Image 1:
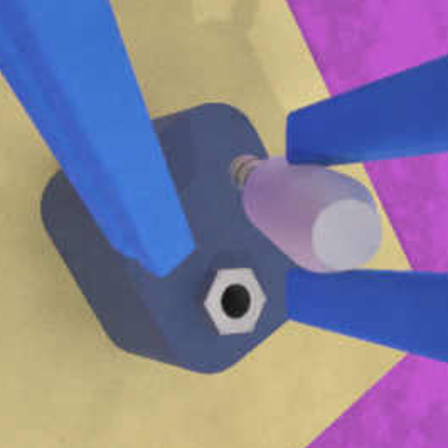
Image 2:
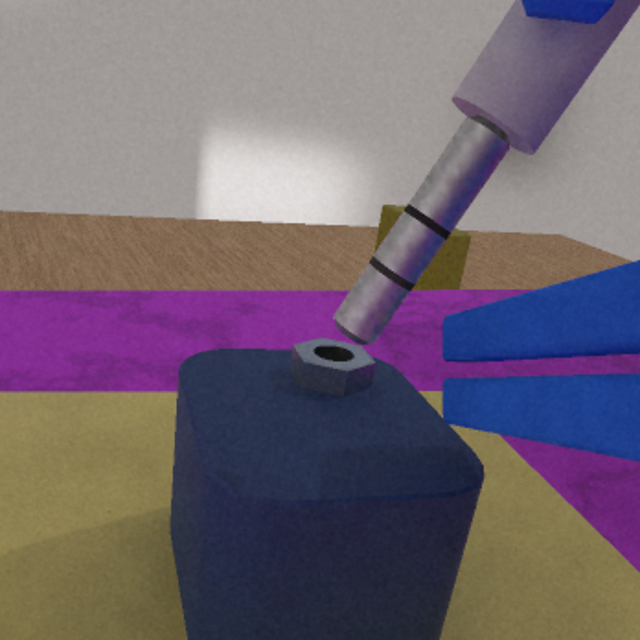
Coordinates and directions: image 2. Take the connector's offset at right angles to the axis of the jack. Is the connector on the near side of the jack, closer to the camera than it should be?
Yes
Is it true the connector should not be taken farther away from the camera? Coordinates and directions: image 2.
No
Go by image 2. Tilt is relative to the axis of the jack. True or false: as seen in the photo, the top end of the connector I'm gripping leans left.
False
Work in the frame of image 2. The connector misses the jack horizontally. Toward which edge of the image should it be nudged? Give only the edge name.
left
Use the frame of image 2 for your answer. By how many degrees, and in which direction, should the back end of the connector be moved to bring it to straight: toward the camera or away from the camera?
7.7°, toward the camera
